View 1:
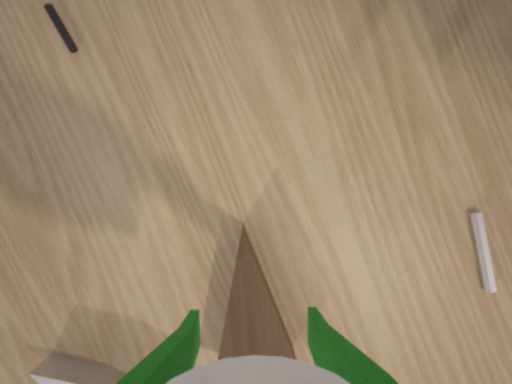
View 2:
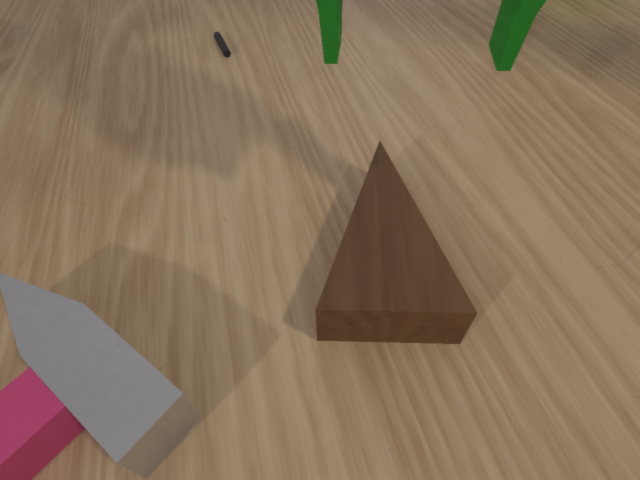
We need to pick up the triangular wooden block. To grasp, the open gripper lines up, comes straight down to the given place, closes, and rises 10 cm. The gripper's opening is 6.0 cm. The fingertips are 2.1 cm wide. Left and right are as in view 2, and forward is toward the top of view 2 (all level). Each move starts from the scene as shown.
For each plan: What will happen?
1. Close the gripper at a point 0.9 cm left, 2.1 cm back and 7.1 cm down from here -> The fingers miss it, and close on air.
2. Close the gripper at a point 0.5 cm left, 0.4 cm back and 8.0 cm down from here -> It's held firmly, and lifts cleanly.
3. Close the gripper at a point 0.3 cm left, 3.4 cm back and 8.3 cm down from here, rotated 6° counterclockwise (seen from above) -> It's held firmly, and lifts cleanly.
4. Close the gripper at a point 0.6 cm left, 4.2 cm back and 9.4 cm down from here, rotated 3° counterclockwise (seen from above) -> It's held firmly, and lifts cleanly.
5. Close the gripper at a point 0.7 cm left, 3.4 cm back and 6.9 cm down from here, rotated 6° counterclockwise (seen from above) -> The fingers miss it, and close on air.
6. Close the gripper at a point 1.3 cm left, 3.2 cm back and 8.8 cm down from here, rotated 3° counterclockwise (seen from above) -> A finger hits the triangular wooden block on the way in.
